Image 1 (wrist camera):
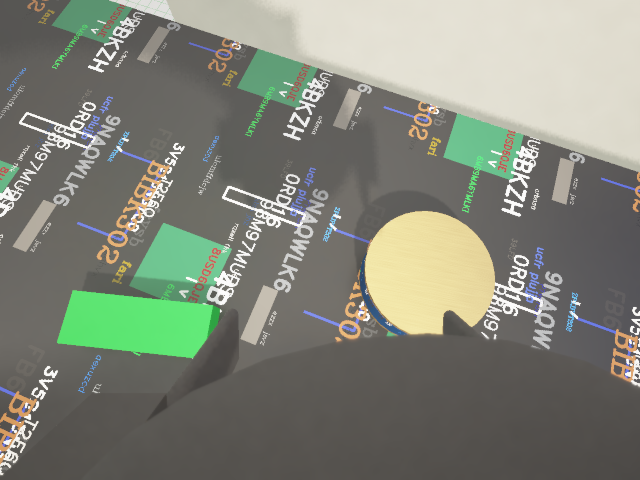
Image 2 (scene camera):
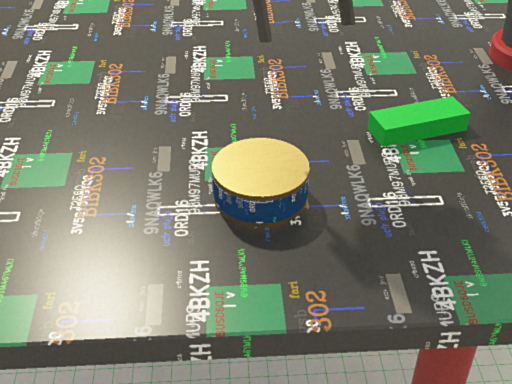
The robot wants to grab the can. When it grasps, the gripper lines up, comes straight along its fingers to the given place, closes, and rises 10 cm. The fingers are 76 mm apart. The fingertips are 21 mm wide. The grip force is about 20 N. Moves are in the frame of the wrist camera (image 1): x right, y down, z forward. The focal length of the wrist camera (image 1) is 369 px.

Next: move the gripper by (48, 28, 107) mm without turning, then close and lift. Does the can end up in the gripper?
No
